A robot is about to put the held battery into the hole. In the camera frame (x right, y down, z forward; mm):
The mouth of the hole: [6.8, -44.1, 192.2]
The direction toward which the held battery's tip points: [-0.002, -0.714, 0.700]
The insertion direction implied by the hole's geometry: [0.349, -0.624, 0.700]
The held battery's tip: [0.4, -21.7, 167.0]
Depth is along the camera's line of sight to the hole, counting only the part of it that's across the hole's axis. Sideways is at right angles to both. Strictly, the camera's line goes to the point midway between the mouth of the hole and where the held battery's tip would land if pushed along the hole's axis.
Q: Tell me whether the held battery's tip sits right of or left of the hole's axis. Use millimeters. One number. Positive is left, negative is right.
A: -5.1
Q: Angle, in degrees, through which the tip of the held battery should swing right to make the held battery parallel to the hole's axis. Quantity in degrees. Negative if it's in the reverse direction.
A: 19.9
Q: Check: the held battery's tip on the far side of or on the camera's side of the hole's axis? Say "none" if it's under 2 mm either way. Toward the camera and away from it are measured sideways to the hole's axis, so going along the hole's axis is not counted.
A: Camera's side
